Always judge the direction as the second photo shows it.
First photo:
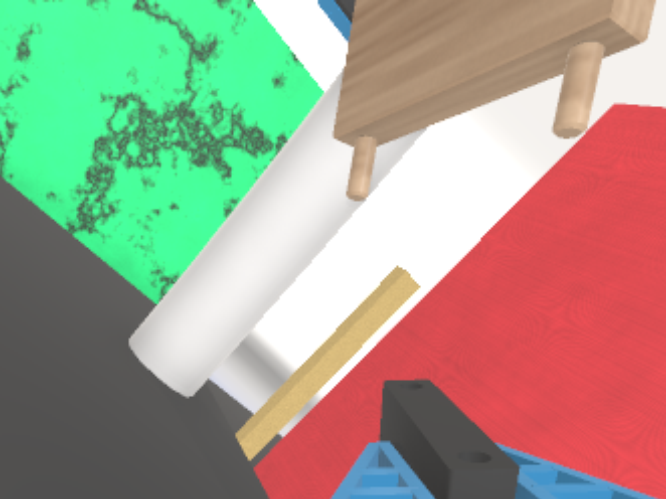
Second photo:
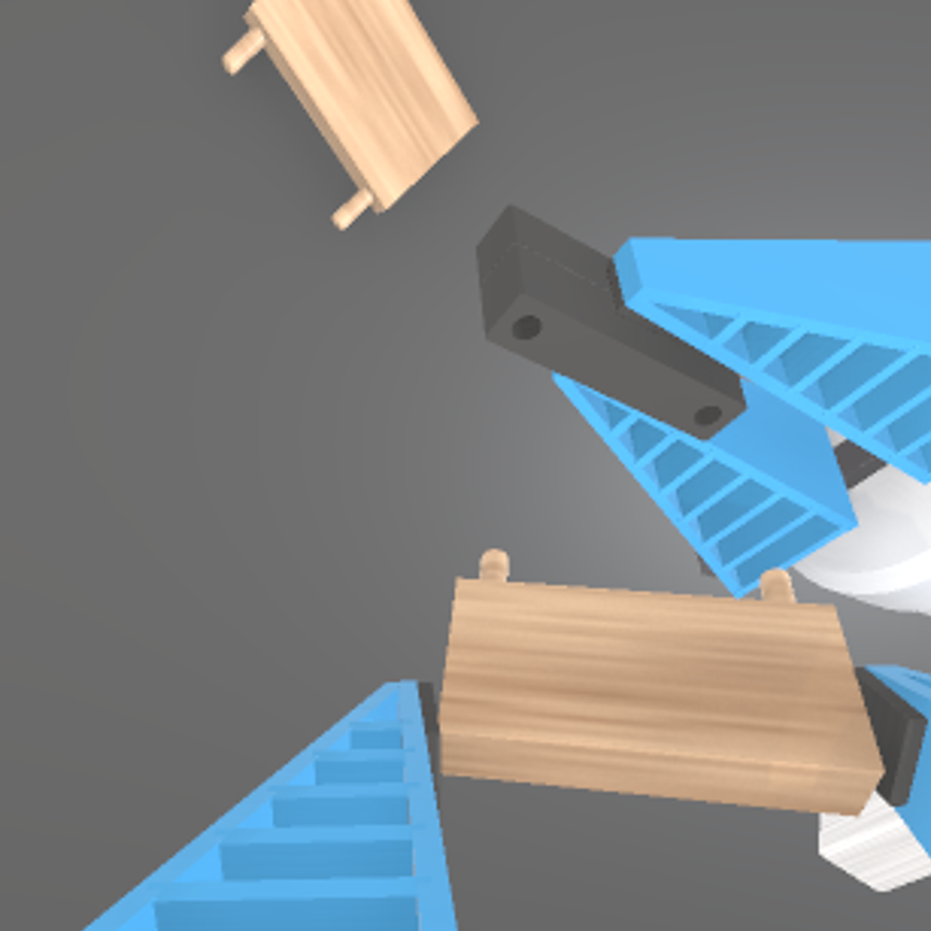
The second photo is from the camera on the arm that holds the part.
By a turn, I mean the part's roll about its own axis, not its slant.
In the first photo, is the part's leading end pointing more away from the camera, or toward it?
toward
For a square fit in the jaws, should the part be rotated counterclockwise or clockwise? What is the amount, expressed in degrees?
1 deg counterclockwise
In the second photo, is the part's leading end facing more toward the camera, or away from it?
away
